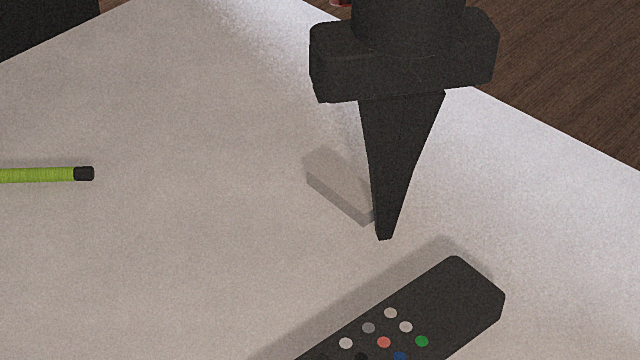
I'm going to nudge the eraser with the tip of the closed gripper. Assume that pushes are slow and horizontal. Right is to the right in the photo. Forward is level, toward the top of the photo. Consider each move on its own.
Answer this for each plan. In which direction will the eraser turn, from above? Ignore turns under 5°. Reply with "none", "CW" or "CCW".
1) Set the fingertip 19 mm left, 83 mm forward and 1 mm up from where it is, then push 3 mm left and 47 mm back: CCW
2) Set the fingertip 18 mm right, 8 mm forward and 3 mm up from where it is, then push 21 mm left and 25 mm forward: CCW
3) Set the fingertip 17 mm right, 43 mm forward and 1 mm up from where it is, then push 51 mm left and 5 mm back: CW
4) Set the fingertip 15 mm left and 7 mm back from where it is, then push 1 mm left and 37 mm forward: CCW
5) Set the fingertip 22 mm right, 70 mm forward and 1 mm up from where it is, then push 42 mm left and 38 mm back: CW
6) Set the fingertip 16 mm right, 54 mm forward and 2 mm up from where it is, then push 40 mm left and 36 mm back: CW
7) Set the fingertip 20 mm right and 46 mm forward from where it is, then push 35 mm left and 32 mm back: CW
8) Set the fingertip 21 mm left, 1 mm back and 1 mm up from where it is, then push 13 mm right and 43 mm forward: CCW
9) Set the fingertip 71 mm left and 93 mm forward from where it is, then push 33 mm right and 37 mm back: none
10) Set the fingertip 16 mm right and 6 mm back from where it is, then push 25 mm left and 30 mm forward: none
